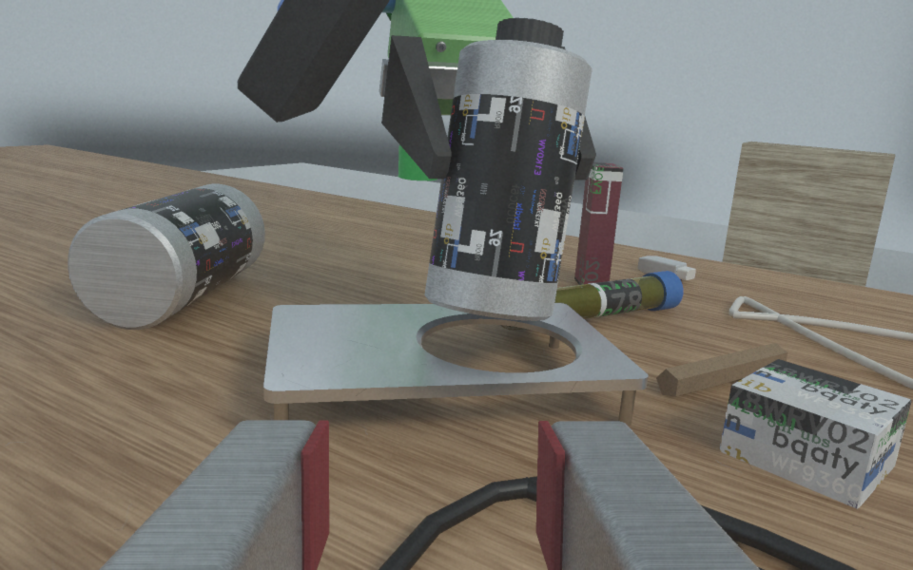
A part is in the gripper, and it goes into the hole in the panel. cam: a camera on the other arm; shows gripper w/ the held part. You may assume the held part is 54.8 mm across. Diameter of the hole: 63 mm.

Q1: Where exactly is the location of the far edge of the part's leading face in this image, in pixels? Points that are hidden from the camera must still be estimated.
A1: (487,302)
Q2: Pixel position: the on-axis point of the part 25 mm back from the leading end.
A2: (496,250)
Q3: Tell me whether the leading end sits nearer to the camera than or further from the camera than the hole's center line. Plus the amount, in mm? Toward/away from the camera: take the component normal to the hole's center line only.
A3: 17 mm further
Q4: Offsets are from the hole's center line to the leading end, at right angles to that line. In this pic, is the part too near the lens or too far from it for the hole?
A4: Too far
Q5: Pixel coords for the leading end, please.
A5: (487,308)
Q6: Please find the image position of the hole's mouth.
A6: (498,339)
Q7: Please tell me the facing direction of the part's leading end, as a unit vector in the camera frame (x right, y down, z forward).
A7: [-0.15, 0.99, 0.08]
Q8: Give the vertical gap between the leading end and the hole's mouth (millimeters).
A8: 7
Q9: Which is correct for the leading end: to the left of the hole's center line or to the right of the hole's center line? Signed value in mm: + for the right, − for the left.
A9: -6
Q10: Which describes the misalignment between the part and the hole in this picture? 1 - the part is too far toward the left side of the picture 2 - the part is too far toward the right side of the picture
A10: 1
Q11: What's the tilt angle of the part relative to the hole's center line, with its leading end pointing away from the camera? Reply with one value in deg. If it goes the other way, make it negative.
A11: -11
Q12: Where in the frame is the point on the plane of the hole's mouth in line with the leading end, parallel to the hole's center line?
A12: (486,325)
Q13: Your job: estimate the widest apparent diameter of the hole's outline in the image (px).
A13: 156
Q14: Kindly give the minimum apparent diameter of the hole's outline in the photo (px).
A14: 54
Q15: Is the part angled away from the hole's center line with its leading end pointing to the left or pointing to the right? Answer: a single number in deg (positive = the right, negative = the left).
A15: -4
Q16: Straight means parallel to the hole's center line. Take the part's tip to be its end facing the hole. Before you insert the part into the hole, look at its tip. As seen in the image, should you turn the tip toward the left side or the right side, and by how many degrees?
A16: The right side, 4 degrees
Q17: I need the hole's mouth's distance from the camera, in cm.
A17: 28.4 cm
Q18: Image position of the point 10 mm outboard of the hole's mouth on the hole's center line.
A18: (500,316)
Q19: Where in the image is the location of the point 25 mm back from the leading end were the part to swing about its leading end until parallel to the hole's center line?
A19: (492,251)
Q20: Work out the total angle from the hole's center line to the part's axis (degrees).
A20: 12
